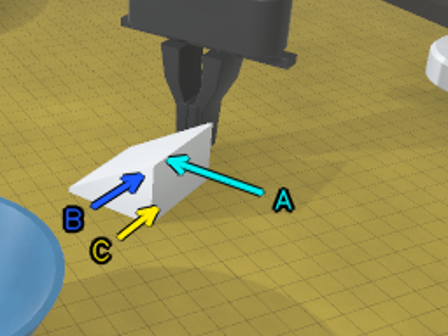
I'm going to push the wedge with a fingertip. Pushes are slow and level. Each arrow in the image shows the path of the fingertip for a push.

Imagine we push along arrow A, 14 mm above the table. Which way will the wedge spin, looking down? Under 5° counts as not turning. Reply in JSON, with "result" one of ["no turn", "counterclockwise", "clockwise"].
{"result": "counterclockwise"}
